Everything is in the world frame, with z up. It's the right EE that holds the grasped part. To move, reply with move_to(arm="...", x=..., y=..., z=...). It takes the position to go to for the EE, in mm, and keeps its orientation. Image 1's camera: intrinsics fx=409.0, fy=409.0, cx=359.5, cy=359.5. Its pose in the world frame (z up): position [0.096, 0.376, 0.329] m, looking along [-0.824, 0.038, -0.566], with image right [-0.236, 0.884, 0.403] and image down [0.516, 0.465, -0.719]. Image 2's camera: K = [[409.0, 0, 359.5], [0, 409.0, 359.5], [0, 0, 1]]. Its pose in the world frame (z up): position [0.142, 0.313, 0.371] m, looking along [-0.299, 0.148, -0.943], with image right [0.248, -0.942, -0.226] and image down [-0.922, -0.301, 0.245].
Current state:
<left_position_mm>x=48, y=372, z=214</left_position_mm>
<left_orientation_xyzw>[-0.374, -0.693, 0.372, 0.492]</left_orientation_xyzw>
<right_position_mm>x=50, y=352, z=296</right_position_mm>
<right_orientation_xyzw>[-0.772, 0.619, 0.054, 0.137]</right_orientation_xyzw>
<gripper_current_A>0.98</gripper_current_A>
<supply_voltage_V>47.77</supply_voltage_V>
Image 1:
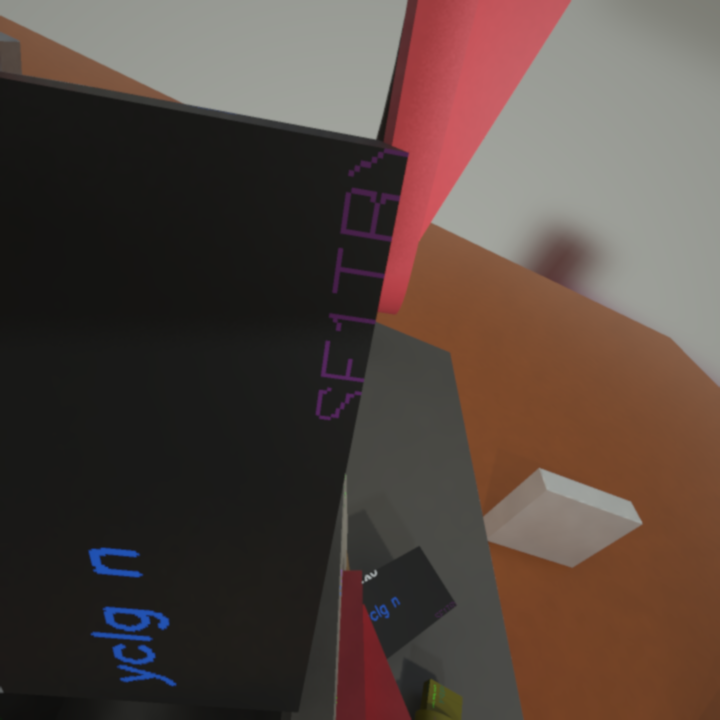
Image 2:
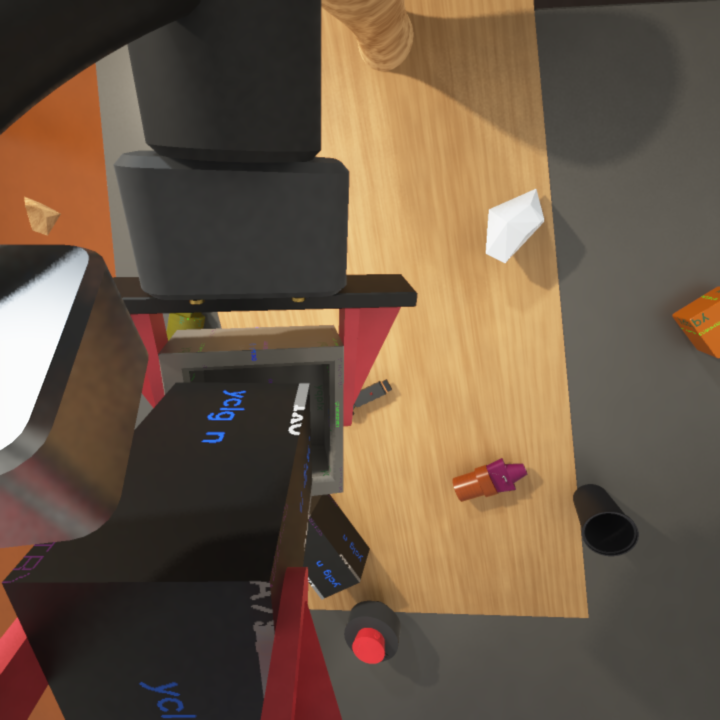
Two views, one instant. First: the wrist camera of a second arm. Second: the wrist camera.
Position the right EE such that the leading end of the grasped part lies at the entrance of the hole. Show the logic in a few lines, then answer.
Now at x=50, y=352, z=296
Move by x=1, y=-3, z=-9
x: 50 + 1 = 51
y: 352 - 3 = 349
z: 296 - 9 = 287
So: move_to(arm="right", x=51, y=349, z=287)
